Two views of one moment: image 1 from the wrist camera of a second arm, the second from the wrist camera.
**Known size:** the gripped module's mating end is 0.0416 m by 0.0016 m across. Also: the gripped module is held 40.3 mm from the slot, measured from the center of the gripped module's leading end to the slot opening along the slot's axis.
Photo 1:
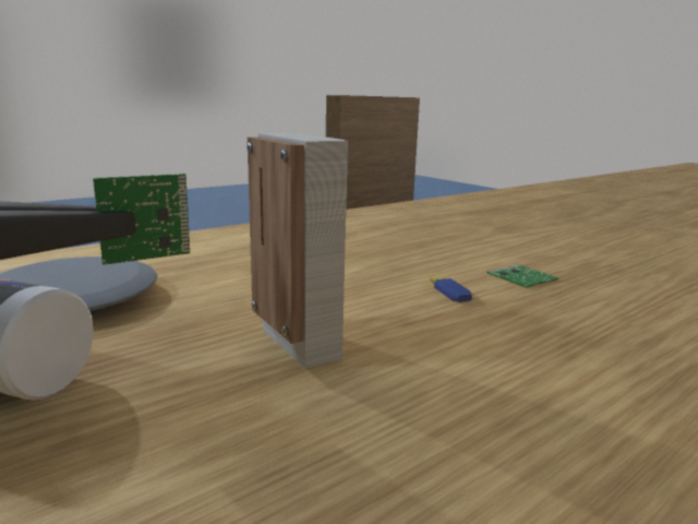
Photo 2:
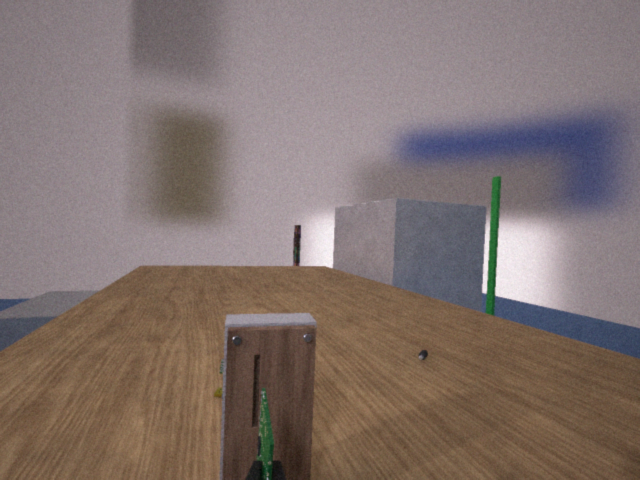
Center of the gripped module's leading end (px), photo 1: (187, 214)
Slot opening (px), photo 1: (261, 208)
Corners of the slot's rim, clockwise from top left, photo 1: (259, 167), (261, 168), (263, 246), (261, 245)
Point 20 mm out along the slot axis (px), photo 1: (226, 211)
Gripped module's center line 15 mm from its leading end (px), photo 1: (157, 217)
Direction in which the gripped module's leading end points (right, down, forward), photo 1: [0.84, -0.14, 0.52]
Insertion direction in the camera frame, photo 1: [0.84, -0.14, 0.52]
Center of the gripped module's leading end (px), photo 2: (260, 431)
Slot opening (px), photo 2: (256, 391)
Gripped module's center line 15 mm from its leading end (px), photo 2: (262, 451)
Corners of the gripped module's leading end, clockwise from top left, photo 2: (261, 388), (265, 388), (258, 474), (255, 474)
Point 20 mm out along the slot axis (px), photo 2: (258, 409)
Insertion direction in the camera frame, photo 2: [-0.24, -0.03, 0.97]
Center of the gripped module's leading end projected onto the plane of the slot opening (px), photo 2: (256, 390)
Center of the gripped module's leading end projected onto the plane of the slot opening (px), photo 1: (261, 207)

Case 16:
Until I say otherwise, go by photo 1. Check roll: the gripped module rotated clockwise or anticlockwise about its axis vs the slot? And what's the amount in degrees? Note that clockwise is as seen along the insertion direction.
Clockwise, 2°

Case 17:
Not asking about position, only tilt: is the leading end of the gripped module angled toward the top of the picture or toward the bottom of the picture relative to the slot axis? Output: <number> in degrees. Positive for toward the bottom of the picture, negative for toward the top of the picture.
0
